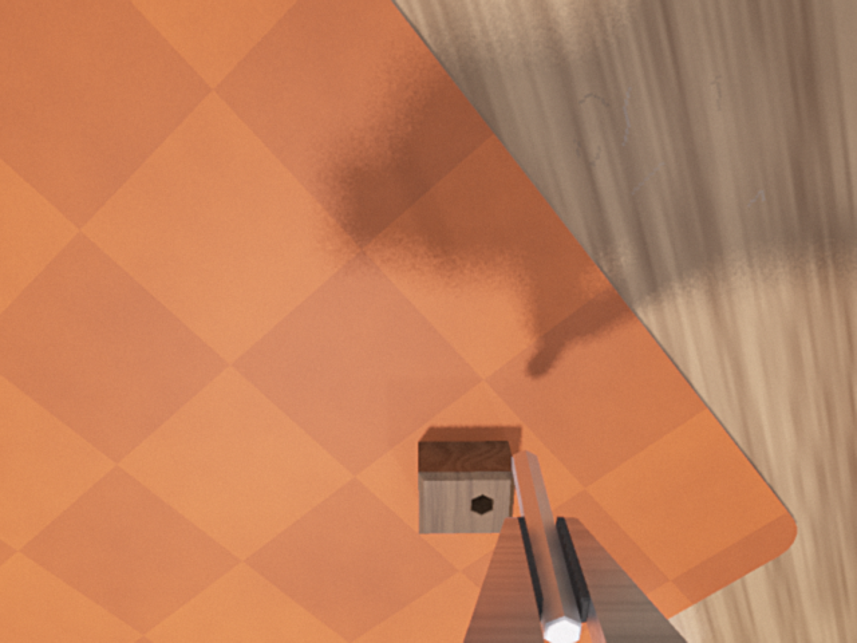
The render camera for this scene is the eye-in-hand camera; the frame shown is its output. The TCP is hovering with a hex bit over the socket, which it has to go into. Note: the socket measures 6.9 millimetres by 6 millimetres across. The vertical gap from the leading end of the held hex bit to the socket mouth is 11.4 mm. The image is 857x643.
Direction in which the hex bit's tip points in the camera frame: [0.02, -0.37, 0.93]
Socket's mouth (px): (482, 505)
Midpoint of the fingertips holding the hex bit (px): (539, 526)
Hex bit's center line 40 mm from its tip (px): (555, 599)
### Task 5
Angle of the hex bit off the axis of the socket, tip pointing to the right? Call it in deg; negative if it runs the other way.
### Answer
2
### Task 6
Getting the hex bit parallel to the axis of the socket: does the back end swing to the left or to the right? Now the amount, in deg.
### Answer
Right, 2°
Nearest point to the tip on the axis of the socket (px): (486, 535)
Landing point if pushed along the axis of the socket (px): (516, 433)
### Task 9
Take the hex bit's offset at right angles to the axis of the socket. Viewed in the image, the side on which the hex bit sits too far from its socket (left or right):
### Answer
Right
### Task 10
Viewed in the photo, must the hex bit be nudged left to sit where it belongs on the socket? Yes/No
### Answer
Yes
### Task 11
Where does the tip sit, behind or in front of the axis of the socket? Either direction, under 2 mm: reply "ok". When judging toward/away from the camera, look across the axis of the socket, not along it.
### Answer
In front
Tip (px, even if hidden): (524, 460)
